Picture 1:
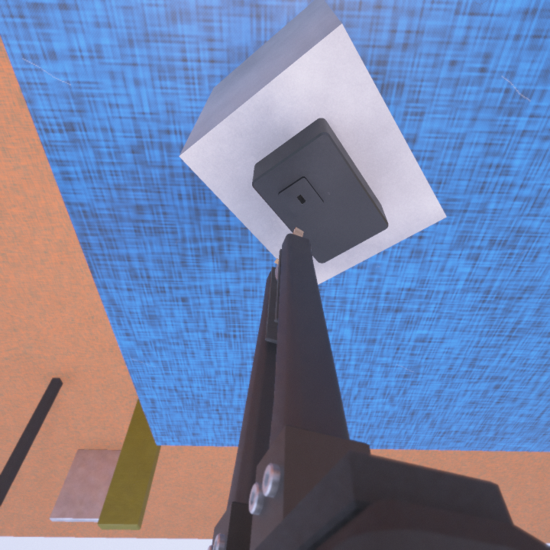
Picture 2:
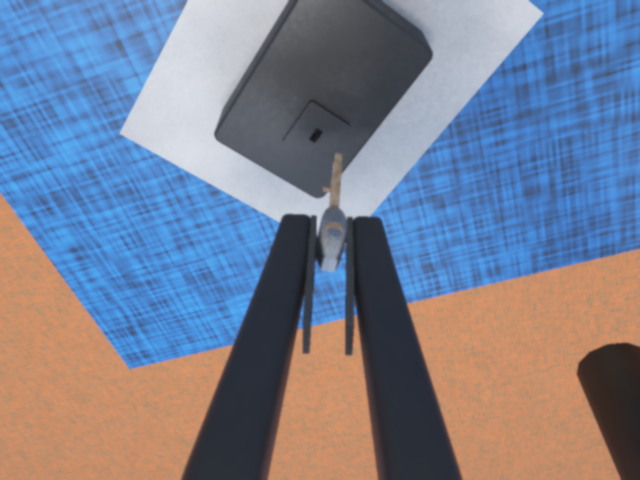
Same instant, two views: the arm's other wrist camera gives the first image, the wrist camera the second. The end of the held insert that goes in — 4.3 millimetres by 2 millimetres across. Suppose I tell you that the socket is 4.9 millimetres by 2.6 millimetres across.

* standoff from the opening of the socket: 18.2 mm
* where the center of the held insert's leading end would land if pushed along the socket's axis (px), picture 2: (336,133)

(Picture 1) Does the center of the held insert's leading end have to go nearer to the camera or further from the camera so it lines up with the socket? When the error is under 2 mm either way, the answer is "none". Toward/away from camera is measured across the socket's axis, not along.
nearer

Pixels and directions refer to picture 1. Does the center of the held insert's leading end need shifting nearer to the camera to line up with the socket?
yes

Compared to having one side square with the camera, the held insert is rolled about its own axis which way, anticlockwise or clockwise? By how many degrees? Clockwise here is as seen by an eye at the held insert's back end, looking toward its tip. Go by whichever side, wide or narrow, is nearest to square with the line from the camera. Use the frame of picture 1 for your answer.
Can't tell exactly from this view: probably between 38° clockwise and 7° clockwise. I'd look again from closer, or from another side.
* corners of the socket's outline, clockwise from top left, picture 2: (316,127), (323,132), (315,143), (308,139)
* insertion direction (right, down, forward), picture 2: [-0.01, -0.58, 0.82]

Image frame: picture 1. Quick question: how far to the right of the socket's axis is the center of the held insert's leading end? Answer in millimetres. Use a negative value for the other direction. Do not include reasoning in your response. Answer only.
-2.2
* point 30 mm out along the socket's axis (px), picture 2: (315,178)
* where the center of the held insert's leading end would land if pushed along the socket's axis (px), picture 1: (297,210)

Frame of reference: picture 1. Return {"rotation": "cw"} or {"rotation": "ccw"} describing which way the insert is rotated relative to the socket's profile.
{"rotation": "ccw"}
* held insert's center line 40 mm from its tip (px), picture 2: (330,250)
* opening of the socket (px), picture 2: (315,135)
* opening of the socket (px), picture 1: (301,199)
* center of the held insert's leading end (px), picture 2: (337,158)
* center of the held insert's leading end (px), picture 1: (298,230)

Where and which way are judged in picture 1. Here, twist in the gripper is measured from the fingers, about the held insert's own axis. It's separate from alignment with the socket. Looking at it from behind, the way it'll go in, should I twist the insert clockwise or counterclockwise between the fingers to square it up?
counterclockwise

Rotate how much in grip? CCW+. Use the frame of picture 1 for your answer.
+8°

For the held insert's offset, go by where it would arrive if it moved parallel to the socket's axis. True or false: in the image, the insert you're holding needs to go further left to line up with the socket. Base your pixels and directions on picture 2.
True

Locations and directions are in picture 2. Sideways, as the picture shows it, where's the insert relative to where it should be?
Too far right
